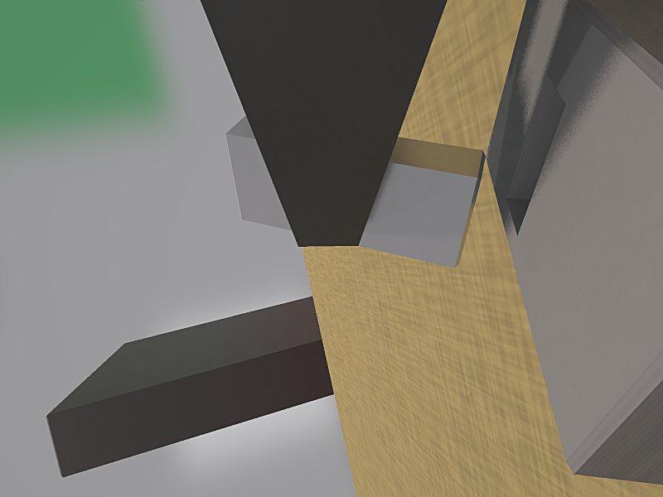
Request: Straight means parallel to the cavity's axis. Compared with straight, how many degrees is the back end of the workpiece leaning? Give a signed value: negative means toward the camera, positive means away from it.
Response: +11°
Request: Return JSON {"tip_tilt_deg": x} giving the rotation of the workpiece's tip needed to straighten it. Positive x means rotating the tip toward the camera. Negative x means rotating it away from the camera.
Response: {"tip_tilt_deg": -11}
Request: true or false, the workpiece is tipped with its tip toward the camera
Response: true
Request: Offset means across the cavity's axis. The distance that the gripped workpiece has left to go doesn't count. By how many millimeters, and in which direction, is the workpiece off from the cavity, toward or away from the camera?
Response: 13.9 mm away from the camera
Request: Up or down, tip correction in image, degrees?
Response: Up 7°
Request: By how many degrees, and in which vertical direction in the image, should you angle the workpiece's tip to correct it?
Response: 7° up
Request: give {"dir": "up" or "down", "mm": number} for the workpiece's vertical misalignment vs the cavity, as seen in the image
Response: {"dir": "down", "mm": 10.2}
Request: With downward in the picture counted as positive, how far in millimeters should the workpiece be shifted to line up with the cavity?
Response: -10.2 mm
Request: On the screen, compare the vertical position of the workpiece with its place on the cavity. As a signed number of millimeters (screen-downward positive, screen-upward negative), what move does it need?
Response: -10.2 mm
